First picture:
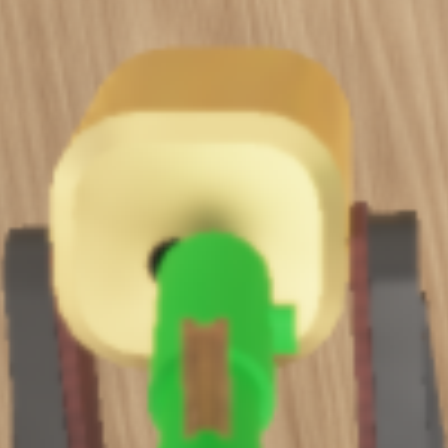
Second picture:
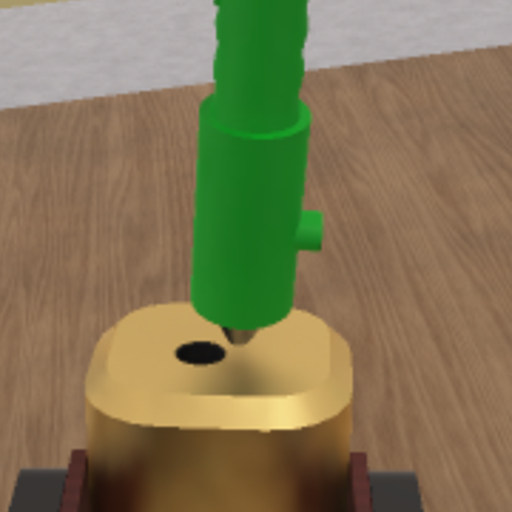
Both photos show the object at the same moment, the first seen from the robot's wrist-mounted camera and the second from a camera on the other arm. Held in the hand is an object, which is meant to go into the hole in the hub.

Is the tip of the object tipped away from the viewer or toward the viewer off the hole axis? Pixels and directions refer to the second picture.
away

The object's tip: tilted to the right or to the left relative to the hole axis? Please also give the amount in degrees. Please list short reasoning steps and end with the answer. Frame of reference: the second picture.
Tip at (238, 338)
30 mm back along its center line: (259, 52)
If it were straight, that would be at (241, 32)
The difference has a component of 17.2 px to the right
At about 11.68 px/mm, that's 17.2 / 11.68 = 1.5 mm
Its back end leans asin(1.5 / 30) = 3° that way, so its tip points to the left
=> 3° left
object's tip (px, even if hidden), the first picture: (215, 259)
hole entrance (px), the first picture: (175, 265)
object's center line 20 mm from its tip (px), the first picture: (212, 373)
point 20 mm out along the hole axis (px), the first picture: (151, 342)
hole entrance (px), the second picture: (200, 353)
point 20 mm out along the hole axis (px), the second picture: (200, 156)
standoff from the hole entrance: 1.2 mm
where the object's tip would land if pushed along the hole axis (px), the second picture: (238, 349)
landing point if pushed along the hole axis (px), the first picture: (216, 255)

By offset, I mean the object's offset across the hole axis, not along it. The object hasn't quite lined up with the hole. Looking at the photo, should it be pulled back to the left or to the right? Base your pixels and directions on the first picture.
It should be pulled back to the left.

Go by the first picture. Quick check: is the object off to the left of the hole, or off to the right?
It's off to the right.
